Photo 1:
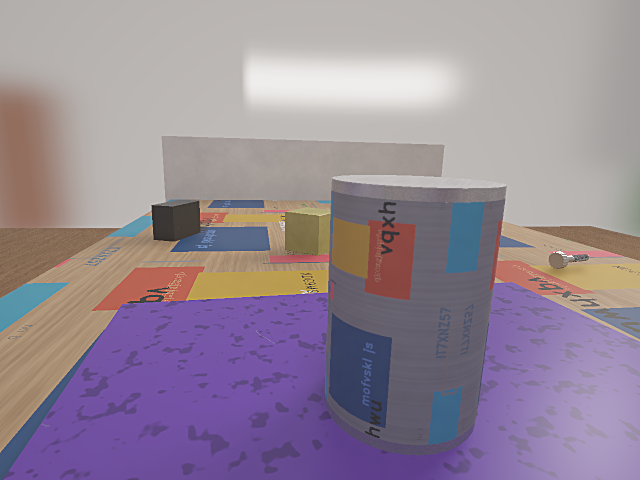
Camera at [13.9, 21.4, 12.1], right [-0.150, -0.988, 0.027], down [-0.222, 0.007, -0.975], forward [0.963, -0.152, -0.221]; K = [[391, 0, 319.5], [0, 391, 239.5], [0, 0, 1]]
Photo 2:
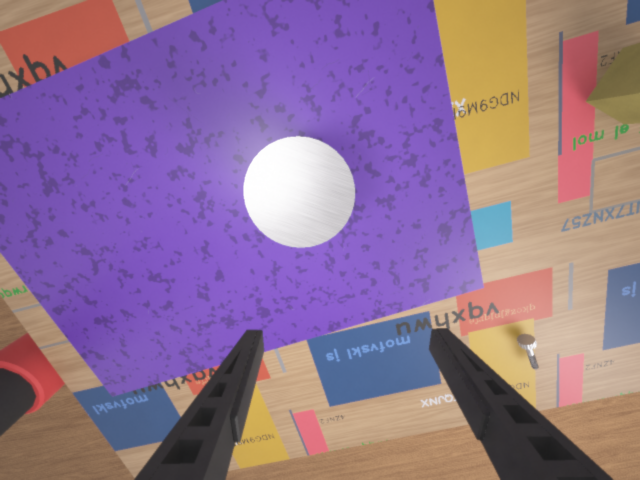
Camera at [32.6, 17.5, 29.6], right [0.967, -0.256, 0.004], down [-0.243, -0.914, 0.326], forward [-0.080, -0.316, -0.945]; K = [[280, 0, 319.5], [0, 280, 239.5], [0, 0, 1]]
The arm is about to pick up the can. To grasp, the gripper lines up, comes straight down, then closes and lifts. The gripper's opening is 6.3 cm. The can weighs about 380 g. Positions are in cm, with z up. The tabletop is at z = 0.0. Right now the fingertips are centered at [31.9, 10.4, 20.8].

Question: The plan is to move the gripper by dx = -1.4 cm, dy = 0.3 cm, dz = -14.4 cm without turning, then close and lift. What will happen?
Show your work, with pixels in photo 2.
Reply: Open fingertips: [278, 230] and [351, 230]
Their height above the table: 6.4 cm
Way in: clear.
The fingers overlap it by 4.6 cm from their tips.
They meet a corner or a slope.
That's too steep for friction to hold.
Answer: It slips out as the fingers close.
